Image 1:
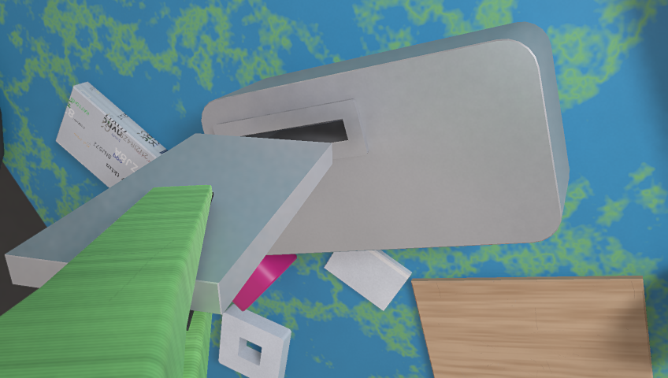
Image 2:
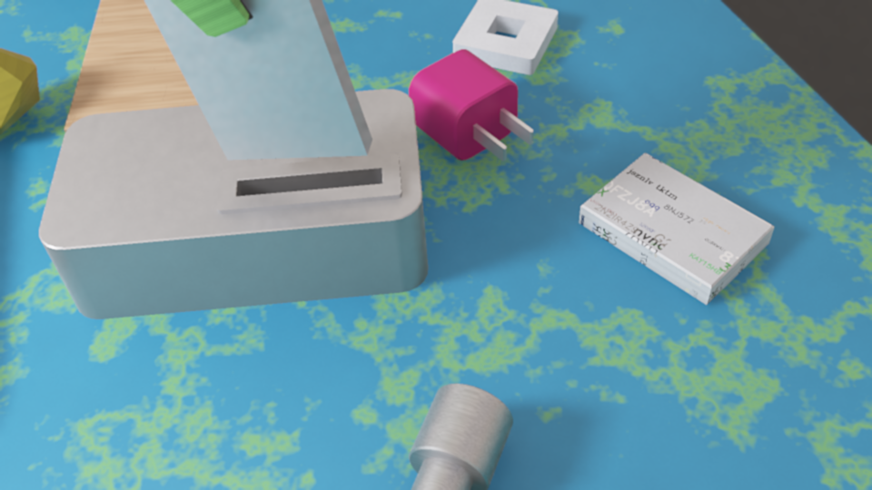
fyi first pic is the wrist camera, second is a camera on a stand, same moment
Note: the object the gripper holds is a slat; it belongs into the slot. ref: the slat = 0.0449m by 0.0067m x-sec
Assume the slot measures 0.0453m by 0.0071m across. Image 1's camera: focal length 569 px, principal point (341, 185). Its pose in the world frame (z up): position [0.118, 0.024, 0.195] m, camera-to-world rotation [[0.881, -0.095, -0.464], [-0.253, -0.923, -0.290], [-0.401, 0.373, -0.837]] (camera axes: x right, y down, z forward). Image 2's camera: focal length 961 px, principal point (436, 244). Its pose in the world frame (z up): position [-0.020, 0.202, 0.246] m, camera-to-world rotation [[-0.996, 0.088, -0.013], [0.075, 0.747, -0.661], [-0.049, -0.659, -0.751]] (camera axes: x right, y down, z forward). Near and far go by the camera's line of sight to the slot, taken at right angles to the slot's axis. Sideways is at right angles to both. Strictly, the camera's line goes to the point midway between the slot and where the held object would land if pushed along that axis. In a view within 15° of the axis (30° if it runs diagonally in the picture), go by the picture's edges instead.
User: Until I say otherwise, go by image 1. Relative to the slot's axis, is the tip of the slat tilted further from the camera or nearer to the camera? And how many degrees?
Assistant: 9° further

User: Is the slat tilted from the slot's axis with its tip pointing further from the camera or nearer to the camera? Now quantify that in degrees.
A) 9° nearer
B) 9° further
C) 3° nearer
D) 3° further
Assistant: B

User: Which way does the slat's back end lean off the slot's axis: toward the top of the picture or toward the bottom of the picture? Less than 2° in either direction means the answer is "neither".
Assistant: down

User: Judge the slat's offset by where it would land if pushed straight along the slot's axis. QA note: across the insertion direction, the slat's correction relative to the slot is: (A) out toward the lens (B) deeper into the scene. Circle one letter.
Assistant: B

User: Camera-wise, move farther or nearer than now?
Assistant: Farther

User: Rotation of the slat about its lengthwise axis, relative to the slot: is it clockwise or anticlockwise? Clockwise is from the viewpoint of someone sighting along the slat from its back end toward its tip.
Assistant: clockwise

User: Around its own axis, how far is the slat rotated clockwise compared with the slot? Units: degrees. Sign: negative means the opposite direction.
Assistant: 15

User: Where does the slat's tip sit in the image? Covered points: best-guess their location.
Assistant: (262, 148)

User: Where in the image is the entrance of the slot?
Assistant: (285, 139)

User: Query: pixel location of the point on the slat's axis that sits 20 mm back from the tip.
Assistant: (237, 170)

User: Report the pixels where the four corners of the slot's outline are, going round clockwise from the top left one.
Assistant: (229, 138), (342, 119), (347, 140), (235, 157)

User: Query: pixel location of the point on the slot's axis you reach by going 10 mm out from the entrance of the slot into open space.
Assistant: (270, 148)

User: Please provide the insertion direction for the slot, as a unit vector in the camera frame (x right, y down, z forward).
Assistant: [0.40, -0.37, 0.84]

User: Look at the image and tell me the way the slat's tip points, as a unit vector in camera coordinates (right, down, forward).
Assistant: [0.24, -0.38, 0.89]

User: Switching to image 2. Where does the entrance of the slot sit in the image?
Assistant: (309, 181)

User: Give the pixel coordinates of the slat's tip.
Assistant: (299, 150)

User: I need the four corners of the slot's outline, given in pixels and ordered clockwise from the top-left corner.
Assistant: (237, 179), (381, 167), (382, 183), (235, 196)

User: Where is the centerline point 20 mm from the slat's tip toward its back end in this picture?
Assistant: (276, 98)

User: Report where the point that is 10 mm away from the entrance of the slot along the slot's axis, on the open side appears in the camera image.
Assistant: (304, 158)

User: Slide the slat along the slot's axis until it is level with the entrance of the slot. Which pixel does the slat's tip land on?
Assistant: (306, 186)

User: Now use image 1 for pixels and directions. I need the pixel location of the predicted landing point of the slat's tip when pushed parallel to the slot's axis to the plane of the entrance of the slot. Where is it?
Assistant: (285, 133)

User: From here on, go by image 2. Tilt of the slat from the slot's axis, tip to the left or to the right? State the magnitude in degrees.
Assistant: 9° right

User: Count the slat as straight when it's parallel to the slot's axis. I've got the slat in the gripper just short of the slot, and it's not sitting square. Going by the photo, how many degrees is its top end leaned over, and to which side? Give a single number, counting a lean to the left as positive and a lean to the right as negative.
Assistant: 9°
